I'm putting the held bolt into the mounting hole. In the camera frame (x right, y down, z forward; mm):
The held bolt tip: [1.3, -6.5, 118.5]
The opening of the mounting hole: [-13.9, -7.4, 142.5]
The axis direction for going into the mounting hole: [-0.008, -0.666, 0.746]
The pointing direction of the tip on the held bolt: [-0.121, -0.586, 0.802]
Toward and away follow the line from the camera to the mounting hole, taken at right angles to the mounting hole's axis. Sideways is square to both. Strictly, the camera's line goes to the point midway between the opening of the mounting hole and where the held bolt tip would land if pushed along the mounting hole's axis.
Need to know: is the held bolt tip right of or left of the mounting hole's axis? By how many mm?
14 mm right
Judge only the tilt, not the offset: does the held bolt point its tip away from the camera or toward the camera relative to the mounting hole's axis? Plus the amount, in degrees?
6° away
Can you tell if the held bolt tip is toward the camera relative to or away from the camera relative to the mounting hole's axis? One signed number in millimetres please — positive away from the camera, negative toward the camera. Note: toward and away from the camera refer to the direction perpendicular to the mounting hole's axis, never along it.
-16
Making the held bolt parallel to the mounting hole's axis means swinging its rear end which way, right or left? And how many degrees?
6° left
